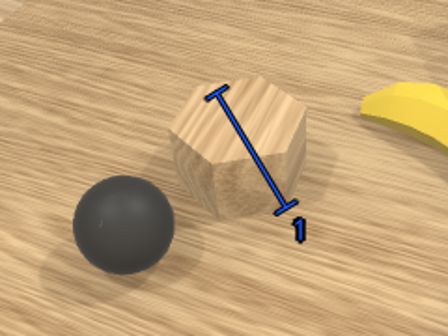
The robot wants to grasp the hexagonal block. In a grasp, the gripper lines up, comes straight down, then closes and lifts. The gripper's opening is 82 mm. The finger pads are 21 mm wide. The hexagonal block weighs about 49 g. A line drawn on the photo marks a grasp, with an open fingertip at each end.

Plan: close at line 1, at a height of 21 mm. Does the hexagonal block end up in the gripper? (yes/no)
yes
